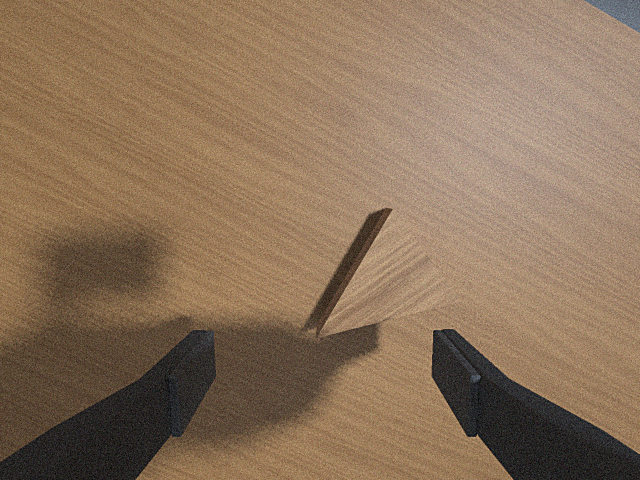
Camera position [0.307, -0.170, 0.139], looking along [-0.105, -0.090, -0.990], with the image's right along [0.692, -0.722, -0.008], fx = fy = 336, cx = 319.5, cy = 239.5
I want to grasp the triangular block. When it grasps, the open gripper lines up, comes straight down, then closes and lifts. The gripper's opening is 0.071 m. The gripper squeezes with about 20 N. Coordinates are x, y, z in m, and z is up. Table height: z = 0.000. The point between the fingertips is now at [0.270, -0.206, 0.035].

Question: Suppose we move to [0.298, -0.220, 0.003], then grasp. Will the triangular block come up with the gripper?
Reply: Yes.

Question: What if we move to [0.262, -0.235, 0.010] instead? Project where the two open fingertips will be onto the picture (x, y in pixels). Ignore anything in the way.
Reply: [275, 384] and [448, 384]

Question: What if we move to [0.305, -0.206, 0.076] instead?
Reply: [267, 330] and [631, 329]

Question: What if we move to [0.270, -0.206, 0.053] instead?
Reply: [194, 384] and [452, 383]

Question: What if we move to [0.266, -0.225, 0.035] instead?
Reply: [251, 397] and [463, 397]

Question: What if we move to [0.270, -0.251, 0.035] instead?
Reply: [314, 440] and [524, 440]

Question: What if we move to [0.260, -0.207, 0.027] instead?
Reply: [207, 363] and [407, 363]
